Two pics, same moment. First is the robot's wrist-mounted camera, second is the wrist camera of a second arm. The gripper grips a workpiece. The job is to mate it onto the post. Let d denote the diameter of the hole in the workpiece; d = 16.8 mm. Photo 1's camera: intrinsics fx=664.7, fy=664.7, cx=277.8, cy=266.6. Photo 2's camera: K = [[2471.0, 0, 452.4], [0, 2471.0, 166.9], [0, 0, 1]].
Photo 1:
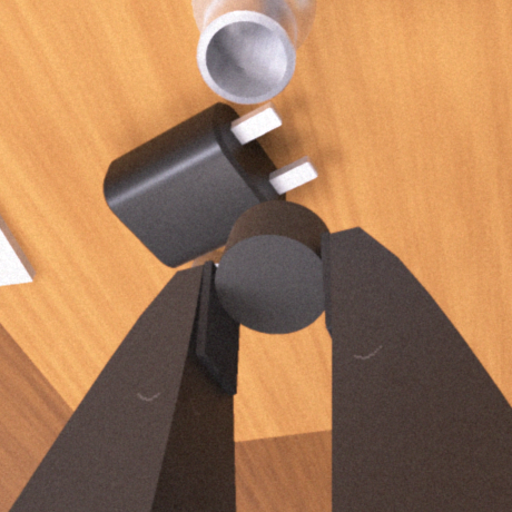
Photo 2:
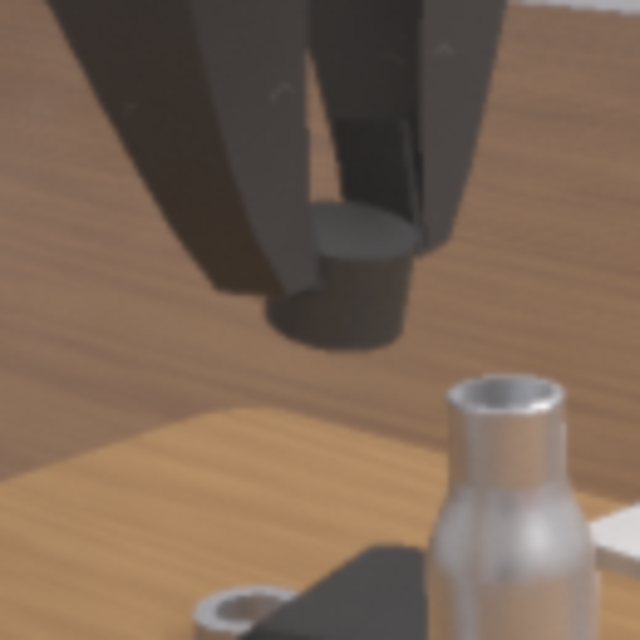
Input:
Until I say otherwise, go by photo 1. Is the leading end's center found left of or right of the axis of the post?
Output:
Right

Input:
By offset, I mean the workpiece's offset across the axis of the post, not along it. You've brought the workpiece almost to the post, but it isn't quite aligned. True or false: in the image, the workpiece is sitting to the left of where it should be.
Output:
False

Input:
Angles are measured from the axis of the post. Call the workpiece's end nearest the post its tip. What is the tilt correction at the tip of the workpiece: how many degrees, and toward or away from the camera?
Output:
13° toward the camera

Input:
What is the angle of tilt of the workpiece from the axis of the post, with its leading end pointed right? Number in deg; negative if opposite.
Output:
6

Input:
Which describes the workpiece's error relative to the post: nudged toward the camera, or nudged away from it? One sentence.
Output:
It's nudged away from the camera.

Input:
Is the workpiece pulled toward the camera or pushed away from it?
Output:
pushed
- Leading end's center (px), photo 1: [281, 247]
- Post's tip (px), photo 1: [246, 60]
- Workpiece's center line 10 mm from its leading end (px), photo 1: [275, 273]
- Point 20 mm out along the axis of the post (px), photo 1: [236, 125]
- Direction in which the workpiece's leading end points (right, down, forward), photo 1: [0.11, -0.49, 0.86]
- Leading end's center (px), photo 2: [333, 321]
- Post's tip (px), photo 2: [504, 392]
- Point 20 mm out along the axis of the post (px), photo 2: [498, 250]
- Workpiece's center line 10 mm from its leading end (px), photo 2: [342, 260]
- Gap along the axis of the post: 2.6 mm
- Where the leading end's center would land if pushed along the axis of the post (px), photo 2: [334, 338]
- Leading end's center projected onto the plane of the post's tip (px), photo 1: [281, 239]
